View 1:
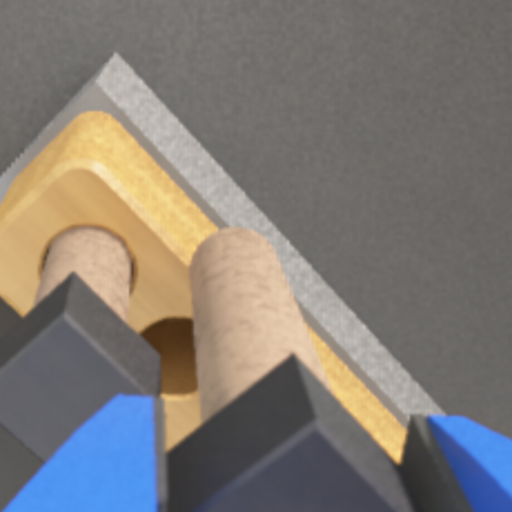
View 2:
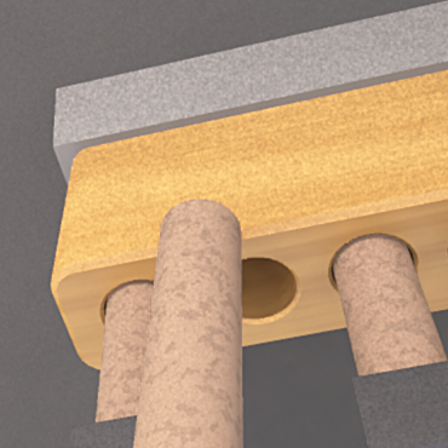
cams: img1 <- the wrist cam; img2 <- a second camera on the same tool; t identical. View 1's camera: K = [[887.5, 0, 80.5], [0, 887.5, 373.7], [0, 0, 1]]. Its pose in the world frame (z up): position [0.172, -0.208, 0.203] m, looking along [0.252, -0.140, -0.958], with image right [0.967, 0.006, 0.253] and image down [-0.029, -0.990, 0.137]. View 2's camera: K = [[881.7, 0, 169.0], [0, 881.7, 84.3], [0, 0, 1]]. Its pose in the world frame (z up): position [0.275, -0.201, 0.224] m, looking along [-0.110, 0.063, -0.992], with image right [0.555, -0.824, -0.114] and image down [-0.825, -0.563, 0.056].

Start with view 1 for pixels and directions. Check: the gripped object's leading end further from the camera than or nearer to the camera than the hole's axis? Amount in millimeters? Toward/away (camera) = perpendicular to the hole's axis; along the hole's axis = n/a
Nearer, 17 mm
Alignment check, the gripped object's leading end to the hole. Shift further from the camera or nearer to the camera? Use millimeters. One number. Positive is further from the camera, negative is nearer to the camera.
17
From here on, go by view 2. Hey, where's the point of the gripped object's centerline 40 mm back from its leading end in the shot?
x=191, y=395
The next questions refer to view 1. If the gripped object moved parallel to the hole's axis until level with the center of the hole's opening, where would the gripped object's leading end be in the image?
x=232, y=265
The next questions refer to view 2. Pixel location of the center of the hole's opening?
x=256, y=291
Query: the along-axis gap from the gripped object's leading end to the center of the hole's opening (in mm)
3 mm
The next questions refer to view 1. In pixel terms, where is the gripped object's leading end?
x=233, y=270
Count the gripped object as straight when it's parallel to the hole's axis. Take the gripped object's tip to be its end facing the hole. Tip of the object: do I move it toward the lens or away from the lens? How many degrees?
Toward the lens, 4°
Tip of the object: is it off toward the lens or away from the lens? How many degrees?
Away from the lens, 4°
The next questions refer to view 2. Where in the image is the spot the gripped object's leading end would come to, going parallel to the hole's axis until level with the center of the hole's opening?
x=200, y=223
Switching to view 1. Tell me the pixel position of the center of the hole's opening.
x=176, y=358
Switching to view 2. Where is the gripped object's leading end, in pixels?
x=200, y=231
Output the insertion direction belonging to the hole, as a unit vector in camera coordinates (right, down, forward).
[0.00, -0.48, 0.88]
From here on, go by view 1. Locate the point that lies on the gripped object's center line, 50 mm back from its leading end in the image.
x=261, y=387
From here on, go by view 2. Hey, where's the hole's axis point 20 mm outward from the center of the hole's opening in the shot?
x=265, y=366
